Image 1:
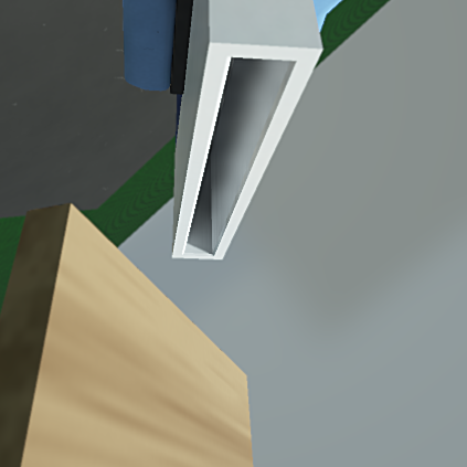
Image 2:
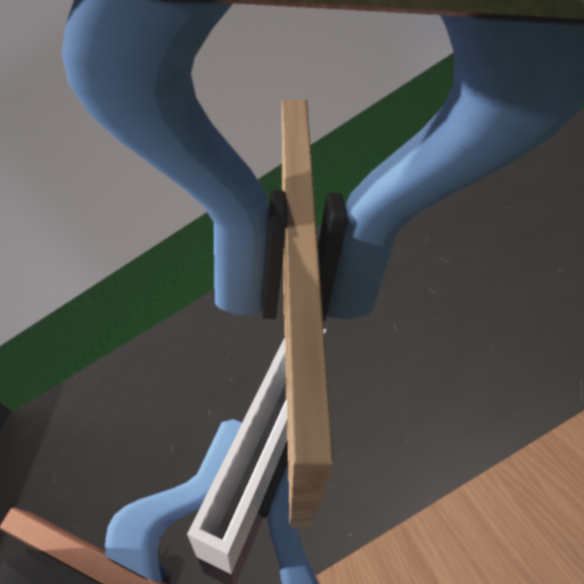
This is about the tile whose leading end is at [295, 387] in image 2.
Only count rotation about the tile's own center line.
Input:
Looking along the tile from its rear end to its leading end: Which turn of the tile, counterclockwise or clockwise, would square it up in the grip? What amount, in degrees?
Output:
0.7° clockwise
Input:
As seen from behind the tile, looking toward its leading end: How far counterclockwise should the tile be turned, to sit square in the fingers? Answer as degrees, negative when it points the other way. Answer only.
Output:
-0.7
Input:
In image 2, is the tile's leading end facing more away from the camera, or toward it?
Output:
away
